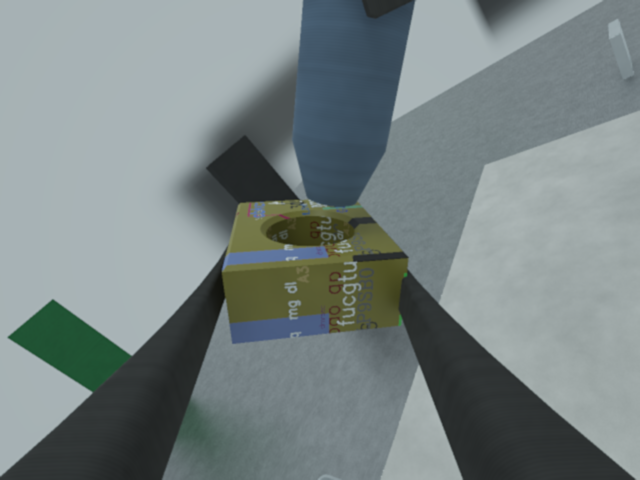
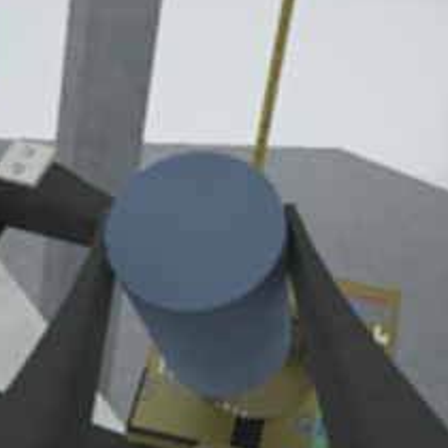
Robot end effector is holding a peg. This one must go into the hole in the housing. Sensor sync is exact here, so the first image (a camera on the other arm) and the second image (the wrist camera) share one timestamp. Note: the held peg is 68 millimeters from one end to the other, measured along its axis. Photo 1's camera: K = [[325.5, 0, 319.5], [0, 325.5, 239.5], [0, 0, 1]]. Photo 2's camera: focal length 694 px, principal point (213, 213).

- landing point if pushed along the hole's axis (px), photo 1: (331, 229)
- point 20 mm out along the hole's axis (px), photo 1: (309, 173)
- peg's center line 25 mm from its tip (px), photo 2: (221, 319)

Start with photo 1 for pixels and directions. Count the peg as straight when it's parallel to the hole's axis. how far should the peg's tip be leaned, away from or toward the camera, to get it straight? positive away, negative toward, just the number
-1.7°

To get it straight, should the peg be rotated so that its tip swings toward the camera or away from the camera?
Toward the camera

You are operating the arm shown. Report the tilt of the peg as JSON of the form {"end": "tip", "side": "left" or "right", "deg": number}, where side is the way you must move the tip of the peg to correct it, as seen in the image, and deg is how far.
{"end": "tip", "side": "right", "deg": 7.0}

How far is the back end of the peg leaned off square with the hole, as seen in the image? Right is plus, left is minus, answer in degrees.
7.0°
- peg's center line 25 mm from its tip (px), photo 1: (341, 124)
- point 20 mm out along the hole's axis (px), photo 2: (256, 320)
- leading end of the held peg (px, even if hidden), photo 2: (231, 356)

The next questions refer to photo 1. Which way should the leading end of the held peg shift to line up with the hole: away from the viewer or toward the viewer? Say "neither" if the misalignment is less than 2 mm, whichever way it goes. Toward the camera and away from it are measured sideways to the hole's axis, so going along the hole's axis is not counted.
away
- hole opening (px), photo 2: (256, 355)
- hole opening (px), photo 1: (310, 225)
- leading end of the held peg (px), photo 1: (331, 198)
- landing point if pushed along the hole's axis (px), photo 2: (232, 375)
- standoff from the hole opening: 11.9 mm
